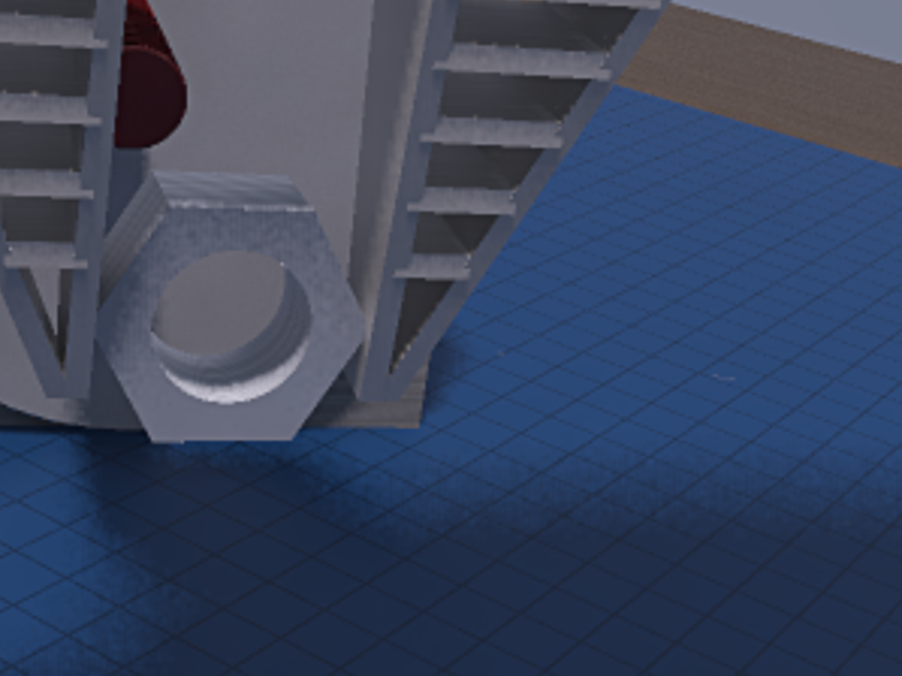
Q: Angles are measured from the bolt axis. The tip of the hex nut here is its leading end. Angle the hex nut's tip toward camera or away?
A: toward
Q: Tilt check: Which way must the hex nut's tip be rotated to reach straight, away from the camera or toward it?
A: The tip must be rotated 3° toward the camera.
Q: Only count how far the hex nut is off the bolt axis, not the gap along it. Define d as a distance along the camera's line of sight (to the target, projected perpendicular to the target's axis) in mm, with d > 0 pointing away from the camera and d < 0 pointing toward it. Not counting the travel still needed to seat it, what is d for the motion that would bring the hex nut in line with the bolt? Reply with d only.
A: -0.8
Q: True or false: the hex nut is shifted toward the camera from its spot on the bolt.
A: False
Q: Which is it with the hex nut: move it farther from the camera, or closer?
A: Move it closer to the camera, 0.8 mm.
